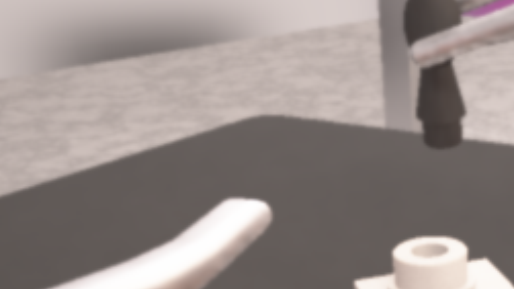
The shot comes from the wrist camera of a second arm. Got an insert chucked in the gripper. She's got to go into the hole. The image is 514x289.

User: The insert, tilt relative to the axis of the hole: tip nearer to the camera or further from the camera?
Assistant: further
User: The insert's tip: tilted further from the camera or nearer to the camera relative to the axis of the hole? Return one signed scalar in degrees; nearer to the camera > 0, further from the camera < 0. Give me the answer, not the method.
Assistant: -10
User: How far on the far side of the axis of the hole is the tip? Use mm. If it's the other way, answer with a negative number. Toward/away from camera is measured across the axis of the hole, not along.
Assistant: -1.9
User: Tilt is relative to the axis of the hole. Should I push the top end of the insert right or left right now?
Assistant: Right
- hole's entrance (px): (430, 250)
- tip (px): (443, 140)
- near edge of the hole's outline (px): (430, 257)
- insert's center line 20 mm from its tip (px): (436, 65)
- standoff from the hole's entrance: 29.8 mm
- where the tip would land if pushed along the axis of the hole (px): (448, 252)
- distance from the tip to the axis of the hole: 5.0 mm
